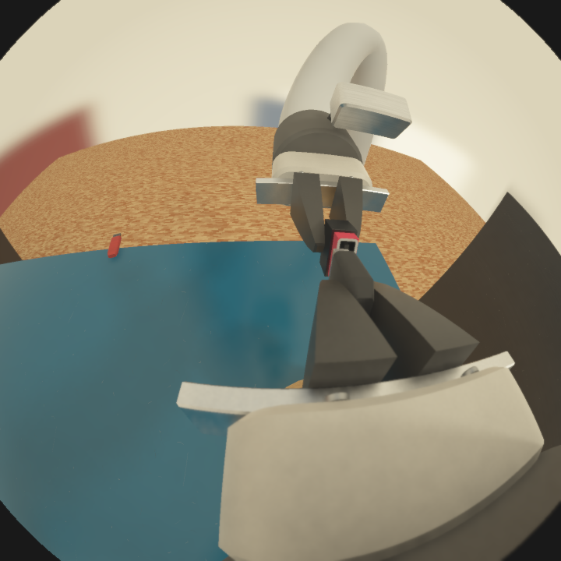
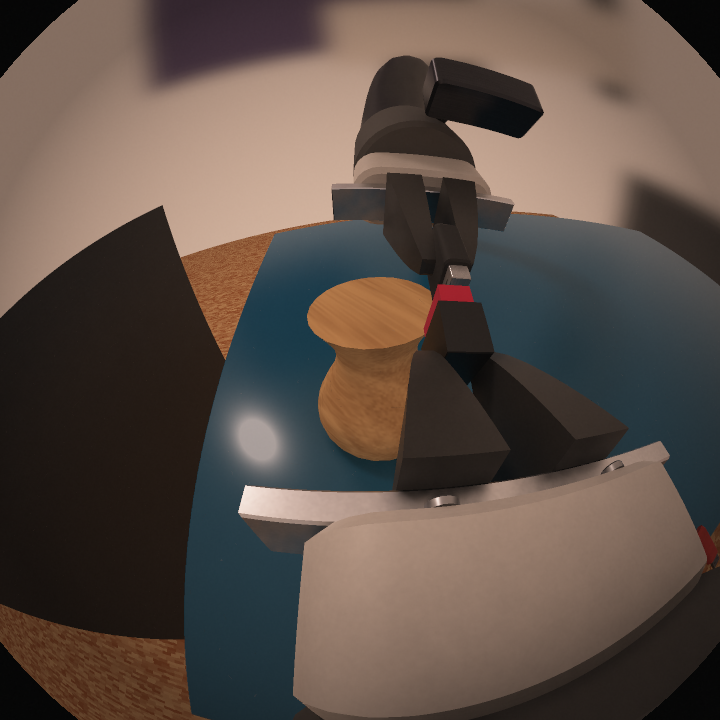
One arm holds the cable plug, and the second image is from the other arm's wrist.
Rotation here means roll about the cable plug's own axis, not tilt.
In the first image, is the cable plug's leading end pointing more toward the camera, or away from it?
away
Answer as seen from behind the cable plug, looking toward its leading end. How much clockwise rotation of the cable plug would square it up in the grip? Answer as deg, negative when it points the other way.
0
